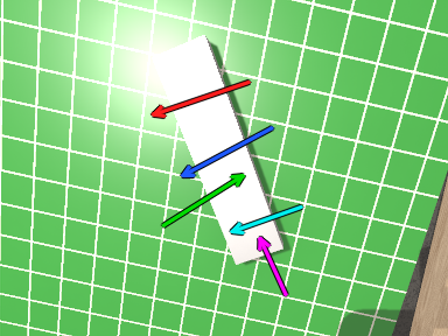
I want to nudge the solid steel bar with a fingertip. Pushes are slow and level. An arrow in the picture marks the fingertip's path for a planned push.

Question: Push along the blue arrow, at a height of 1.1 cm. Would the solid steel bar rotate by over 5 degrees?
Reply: Yes.
